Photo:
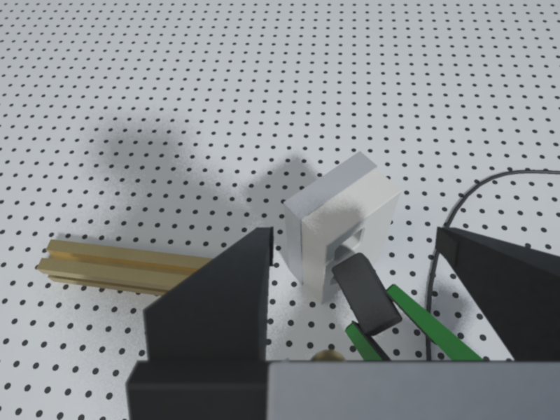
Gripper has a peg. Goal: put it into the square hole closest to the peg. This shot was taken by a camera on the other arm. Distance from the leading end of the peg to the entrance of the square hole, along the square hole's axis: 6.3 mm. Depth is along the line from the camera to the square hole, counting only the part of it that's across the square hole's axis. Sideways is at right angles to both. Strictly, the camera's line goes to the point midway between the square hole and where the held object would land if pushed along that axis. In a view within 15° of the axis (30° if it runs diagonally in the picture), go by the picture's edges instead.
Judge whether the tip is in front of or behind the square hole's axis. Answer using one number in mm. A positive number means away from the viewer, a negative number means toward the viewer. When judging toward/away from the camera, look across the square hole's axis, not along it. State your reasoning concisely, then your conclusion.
Tip at (349,263), square hole at (349,246)
Gap along the axis ≈ 6.3 mm
Pushed straight in, it lands at (340,254)
Its miss has a component of 0.2 px away from the viewer
Scale that way ≈ 0.61 px/mm
Offset = 0.2 / 0.61 = 0.3 mm
Answer: 0.3
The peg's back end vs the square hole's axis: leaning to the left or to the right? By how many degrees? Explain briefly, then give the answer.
Tip at (349,263)
30 mm back along its center line: (381,321)
If it were straight, that would be at (395,312)
The difference has a component of 16.7 px to the left
At about 2.26 px/mm, that's 16.7 / 2.26 = 7.4 mm
Its back end leans asin(7.4 / 30) = 14° that way, so its tip points to the right
Answer: Left, 14 degrees
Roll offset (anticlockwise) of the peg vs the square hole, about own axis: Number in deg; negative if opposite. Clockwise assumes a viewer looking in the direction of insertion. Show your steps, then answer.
Across its tip, its midline runs from (336,271) to (363,255)
Matched to the square hole, that would run from (335,269) to (363,257)
So it's rolled about 24° anticlockwise
Answer: 24
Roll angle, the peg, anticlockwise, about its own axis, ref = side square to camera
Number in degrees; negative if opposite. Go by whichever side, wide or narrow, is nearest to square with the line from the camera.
8
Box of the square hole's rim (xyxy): [334, 227, 364, 263]
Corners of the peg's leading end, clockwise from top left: (331,268), (359,251), (367,259), (340,274)
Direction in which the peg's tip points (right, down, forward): [-0.38, -0.78, 0.50]
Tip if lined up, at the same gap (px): (358,255)
